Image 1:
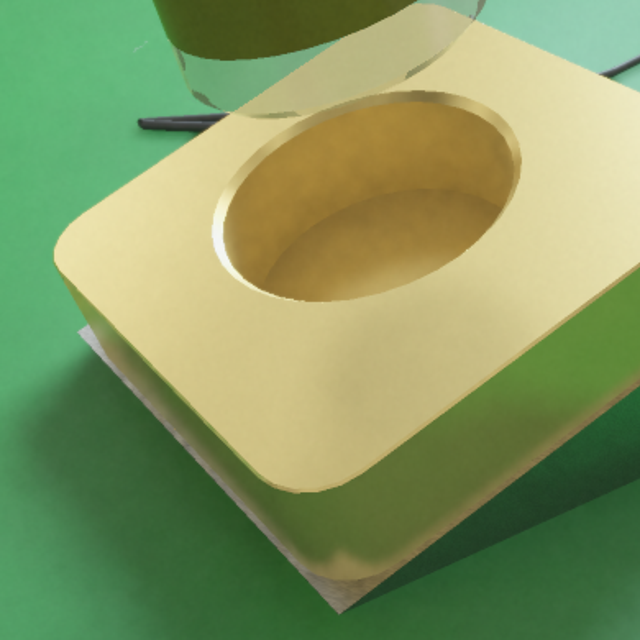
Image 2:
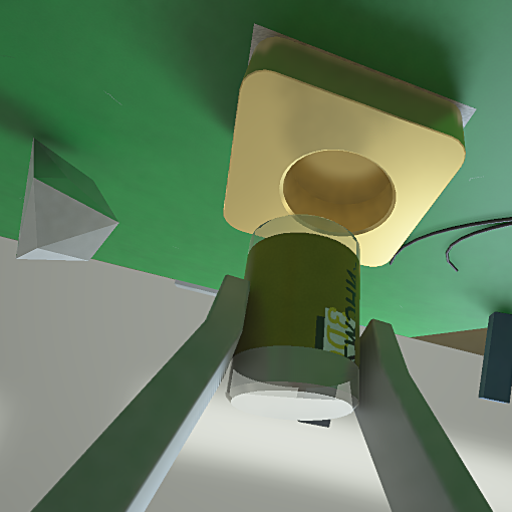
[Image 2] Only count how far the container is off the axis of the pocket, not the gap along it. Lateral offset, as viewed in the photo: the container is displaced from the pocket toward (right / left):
Left
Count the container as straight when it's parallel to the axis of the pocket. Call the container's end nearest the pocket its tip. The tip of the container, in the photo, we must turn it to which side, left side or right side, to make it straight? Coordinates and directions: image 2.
right
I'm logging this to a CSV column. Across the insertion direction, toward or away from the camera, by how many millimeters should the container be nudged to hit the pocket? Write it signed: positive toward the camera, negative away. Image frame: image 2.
-4
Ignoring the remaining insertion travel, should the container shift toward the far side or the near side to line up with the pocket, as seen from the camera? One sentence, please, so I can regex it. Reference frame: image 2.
It should shift toward the far side.
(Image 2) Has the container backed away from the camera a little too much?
No
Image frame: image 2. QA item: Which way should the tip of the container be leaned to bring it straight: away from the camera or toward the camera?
The tip should be leaned 3° away from the camera.
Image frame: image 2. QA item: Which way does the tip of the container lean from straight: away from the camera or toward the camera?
The tip leans 3° toward the camera.
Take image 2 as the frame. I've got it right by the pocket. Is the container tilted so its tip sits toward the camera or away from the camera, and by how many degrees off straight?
Tip toward the camera, 3°
